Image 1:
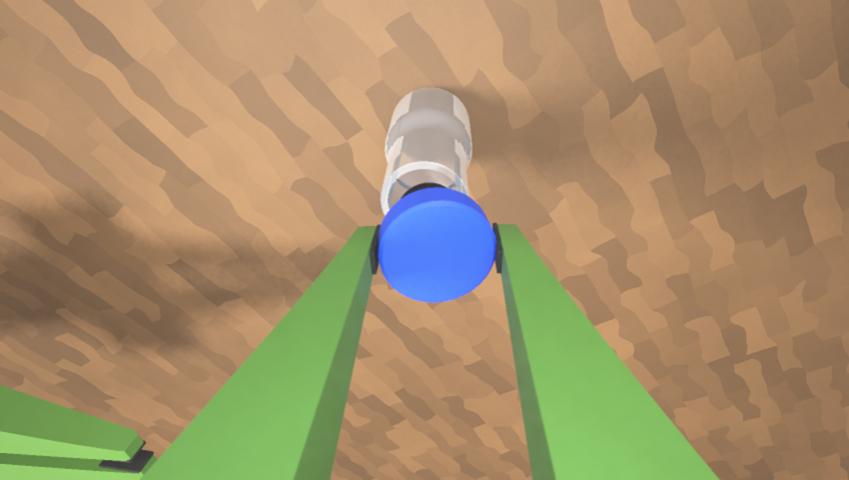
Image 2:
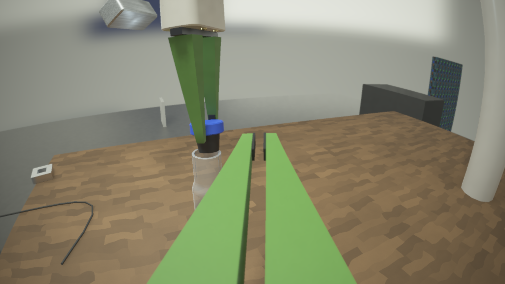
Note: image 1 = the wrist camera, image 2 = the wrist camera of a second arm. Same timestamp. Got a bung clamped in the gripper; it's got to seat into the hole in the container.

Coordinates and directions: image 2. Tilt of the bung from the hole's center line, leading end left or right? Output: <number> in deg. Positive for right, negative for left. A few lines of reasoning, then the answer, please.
Leading end at (208, 150)
20 mm back along its center line: (207, 130)
If it were straight, that would be at (208, 131)
The difference has a component of 0.9 px left
At about 1.04 px/mm, that's 0.9 / 1.04 = 0.9 mm
Its back end leans asin(0.9 / 20) = 3° that way, so its leading end points right
Answer: 3
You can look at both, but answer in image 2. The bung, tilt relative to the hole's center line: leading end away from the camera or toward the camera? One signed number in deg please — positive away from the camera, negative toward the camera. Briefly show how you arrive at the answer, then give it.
If it were straight, the bung would be seen about 67° from end-on
It's seen about 76° from end-on
Its back end leans 76 - 67 = 9° away from the camera, so its leading end points toward the camera
Answer: -9
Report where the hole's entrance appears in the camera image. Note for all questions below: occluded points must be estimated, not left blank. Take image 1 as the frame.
(424, 202)
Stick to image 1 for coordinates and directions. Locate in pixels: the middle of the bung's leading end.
(427, 211)
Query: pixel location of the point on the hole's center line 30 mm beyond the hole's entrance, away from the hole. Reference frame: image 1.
(420, 257)
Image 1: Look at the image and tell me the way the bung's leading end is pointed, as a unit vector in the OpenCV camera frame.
[-0.10, -0.49, 0.87]
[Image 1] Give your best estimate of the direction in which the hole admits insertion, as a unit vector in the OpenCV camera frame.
[0.04, -0.58, 0.82]
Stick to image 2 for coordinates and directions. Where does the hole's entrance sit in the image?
(206, 152)
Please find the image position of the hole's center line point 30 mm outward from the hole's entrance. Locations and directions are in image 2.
(205, 123)
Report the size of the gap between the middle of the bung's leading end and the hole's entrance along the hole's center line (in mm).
1.8 mm
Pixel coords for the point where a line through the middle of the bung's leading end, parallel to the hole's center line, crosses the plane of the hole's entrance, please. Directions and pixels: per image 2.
(209, 152)
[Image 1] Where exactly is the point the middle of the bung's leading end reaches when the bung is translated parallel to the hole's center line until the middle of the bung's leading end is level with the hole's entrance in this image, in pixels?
(428, 208)
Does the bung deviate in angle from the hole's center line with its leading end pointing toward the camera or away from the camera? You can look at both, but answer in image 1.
away
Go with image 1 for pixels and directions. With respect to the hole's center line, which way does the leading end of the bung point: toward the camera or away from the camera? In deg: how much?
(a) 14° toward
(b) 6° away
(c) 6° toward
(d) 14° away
b
